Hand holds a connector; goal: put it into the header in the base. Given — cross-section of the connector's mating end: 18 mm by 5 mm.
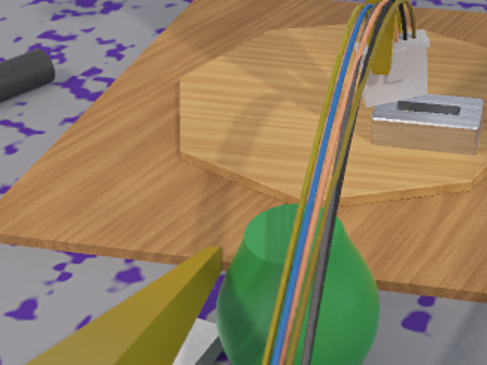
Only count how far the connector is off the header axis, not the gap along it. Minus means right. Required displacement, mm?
-9.5 mm
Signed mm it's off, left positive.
9.5 mm
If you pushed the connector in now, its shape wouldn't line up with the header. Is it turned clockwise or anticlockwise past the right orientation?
It's turned anticlockwise past it.
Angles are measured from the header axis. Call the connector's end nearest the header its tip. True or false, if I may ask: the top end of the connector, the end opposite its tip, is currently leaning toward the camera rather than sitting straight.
True
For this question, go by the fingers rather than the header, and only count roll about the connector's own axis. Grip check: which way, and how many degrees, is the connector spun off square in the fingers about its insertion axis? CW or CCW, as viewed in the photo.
CCW 25°
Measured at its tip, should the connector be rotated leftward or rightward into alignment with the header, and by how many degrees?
Leftward, 2°
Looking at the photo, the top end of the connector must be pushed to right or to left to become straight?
right
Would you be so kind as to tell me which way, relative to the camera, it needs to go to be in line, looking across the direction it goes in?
Toward the camera
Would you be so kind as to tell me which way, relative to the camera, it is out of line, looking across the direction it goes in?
Away from the camera
